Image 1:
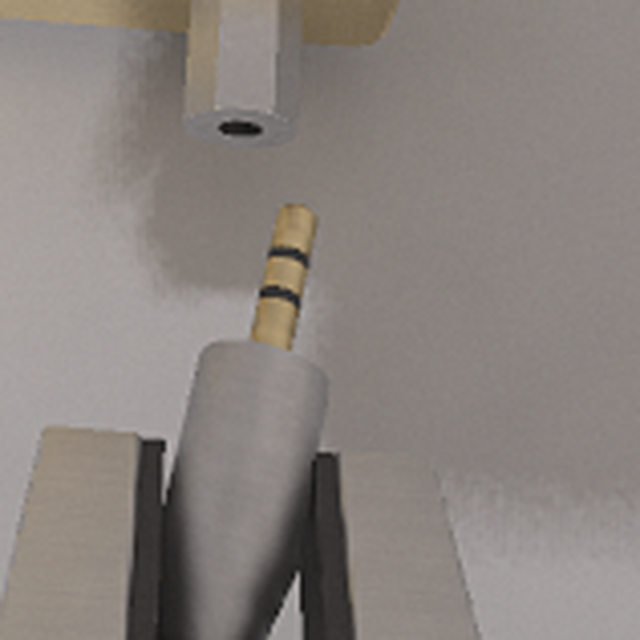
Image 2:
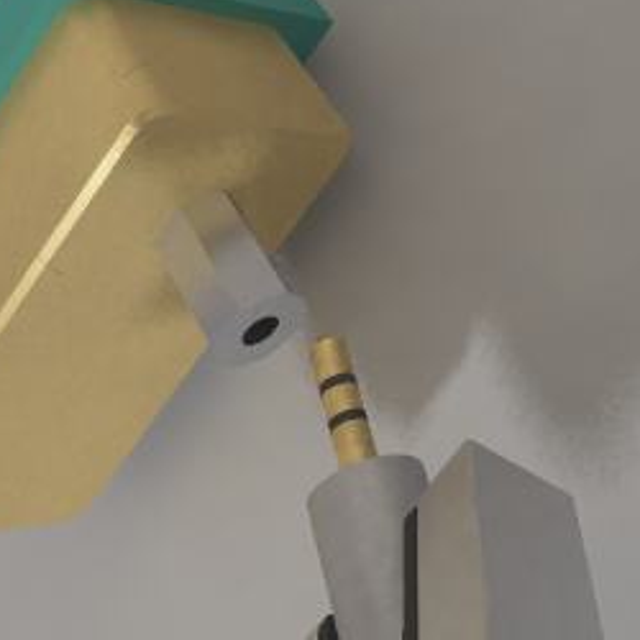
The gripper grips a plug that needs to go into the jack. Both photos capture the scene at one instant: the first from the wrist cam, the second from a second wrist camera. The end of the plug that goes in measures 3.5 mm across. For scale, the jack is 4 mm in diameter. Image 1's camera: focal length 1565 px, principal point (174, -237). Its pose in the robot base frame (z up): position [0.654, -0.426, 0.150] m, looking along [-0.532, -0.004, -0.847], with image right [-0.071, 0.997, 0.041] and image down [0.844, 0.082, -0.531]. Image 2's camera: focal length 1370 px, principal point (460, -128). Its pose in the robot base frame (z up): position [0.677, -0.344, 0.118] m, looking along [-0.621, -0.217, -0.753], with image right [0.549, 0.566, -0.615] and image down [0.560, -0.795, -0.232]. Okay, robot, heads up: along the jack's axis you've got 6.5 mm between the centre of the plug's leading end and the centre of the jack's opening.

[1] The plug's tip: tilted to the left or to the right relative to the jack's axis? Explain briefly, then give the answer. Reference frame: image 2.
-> Tip at (325, 342)
20 mm back along its center line: (385, 556)
If it were straight, that would be at (442, 527)
The difference has a component of 64.1 px to the left
At about 12.54 px/mm, that's 64.1 / 12.54 = 5.1 mm
Its back end leans asin(5.1 / 20) = 15° that way, so its tip points to the right
So: right
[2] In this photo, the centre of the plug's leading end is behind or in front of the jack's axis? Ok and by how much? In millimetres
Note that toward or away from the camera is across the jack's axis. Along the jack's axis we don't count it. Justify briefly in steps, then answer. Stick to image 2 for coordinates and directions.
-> Image 2: tip at (325, 342), jack at (260, 330)
Image 1: tip at (298, 210), jack at (240, 128)
Let g be the gap along the axis, d the offset away from image 2's camera, and s the offset to the right in image 2
s ≈ 4.5 mm
In image 2 it looks 4.3 mm out along the axis: 0.88 g + 0.48 d - 0.01 s = 4.3
In image 1 it looks 5.2 mm across the axis (right is positive): -0.64 d + 0.77 s = 5.2
Solving: g = 6.4 mm, d = -2.7 mm
So: in front, 2.7 mm
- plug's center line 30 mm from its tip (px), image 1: (218, 589)
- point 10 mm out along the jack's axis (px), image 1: (234, 246)
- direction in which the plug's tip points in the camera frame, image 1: [0.24, -0.70, 0.67]
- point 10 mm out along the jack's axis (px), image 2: (310, 413)
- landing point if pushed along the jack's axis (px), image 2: (292, 290)
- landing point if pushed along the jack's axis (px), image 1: (301, 135)
